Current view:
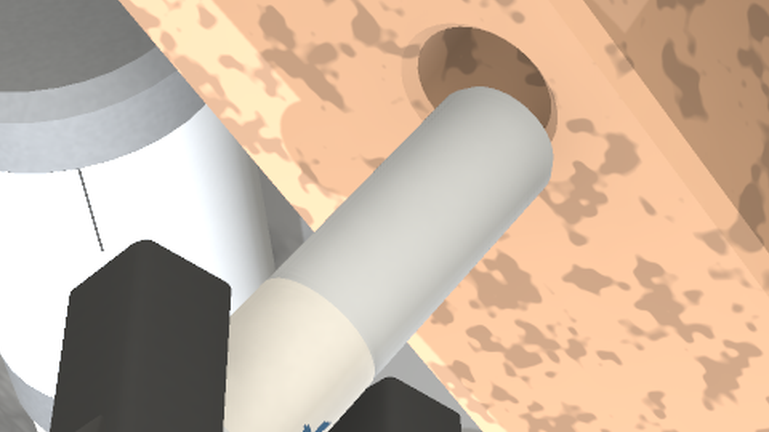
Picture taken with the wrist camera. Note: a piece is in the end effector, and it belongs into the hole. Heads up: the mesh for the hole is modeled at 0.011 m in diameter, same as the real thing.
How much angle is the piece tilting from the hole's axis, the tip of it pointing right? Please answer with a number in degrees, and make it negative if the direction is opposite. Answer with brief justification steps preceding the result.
Tip at (502, 135)
30 mm back along its center line: (241, 412)
If it were straight, that would be at (290, 428)
The difference has a component of 48.0 px left
At about 15.75 px/mm, that's 48.0 / 15.75 = 3.0 mm
Its back end leans asin(3.0 / 30) = 6° that way, so its tip points right
So: +6

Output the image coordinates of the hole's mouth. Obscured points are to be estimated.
(477, 95)

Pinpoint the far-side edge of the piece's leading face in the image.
(481, 163)

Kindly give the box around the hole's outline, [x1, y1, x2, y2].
[412, 34, 545, 153]

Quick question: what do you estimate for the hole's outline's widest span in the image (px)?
148

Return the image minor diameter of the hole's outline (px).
101

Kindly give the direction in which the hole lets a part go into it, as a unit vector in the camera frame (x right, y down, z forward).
[0.52, -0.66, 0.54]

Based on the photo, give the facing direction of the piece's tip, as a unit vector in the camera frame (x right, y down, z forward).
[0.63, -0.64, 0.45]

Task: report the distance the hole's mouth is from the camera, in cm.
11.4 cm

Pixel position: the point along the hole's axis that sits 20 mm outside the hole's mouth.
(342, 274)

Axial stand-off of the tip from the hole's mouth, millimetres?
1.6 mm

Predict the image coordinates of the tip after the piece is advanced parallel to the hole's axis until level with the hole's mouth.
(512, 121)
